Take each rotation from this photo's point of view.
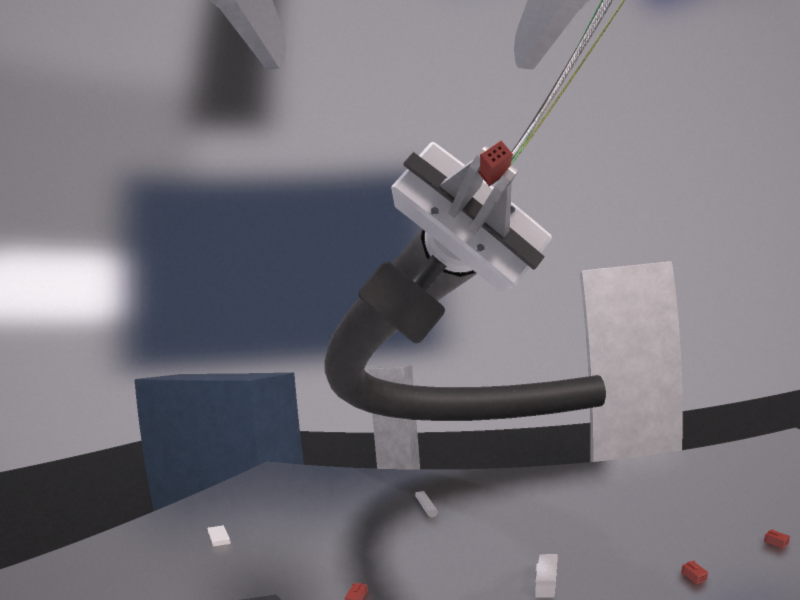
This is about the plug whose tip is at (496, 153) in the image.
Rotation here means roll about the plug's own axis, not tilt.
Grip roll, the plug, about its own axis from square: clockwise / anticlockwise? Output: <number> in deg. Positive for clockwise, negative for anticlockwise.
15
